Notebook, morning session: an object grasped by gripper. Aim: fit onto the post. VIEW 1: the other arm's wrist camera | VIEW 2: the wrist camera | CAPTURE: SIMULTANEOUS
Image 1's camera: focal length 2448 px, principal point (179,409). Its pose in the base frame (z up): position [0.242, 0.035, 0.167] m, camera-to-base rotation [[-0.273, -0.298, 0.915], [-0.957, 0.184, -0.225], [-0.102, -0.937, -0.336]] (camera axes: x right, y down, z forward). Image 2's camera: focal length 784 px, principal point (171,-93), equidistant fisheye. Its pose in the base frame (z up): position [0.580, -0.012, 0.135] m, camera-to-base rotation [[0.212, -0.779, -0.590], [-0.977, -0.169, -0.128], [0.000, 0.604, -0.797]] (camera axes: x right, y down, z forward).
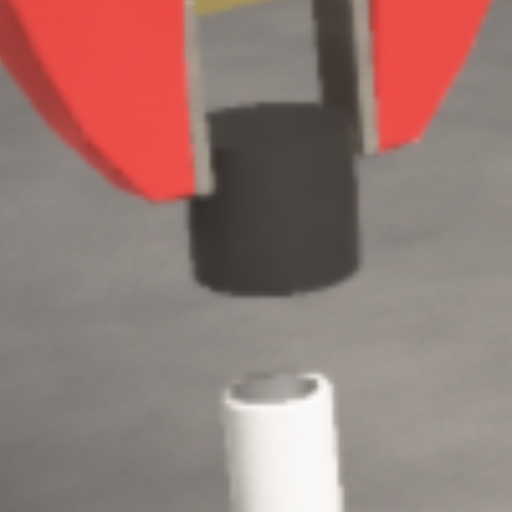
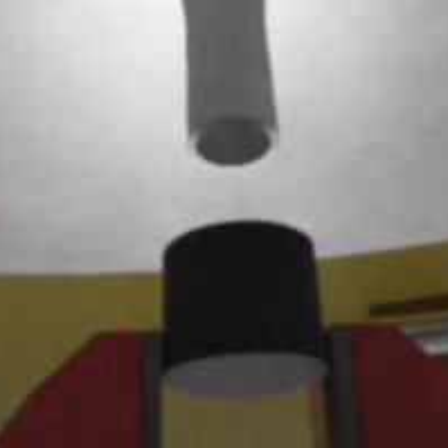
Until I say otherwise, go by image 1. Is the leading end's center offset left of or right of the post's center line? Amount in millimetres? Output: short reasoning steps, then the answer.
Leading end at (276,270), post at (275,389)
Gap along the axis ≈ 15.0 mm
Pushed straight on, it lands at (288,395)
Its miss has a component of 12.1 px right
Scale that way ≈ 8.74 px/mm
Offset = 12.1 / 8.74 = 1.4 mm
Answer: Right, 1.4 mm

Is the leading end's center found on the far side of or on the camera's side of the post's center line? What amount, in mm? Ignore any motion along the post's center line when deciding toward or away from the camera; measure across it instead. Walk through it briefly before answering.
Image 1: leading end at (276,270), post at (275,389)
Image 2: leading end at (238,253), post at (233,145)
Let g be the gap along the axis, d the offset away from image 1's camera, and s the offset to the right in image 1
s ≈ 1.4 mm
In image 1 it looks 13.3 mm out along the axis: 0.94 g + 0.33 d = 13.3
In image 2 it looks 13.8 mm out along the axis: 0.82 g - 0.48 d + 0.32 s = 13.8
Solving: g = 14.9 mm, d = -2.3 mm
Answer: Camera's side, 2.3 mm

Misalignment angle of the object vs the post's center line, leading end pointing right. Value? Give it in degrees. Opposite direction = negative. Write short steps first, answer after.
Leading end at (276,270)
10 mm back along its center line: (270,184)
If it were straight, that would be at (268,183)
The difference has a component of 2.0 px right
At about 9.06 px/mm, that's 2.0 / 9.06 = 0.2 mm
Its rear end leans asin(0.2 / 10) = 1° that way, so its leading end points left
Answer: -1

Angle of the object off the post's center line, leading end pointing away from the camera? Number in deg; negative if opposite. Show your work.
If it were straight, the object would be seen about 73° from end-on
It's seen about 72° from end-on
Its rear end leans 73 - 72 = 1° towards the camera, so its leading end points away from the camera
Answer: 1
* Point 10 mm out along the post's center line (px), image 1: (267,306)
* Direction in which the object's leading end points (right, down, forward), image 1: [0.08, 0.93, 0.37]
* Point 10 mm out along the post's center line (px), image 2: (237,209)
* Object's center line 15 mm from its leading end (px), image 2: (244,364)
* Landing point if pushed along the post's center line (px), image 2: (232,157)
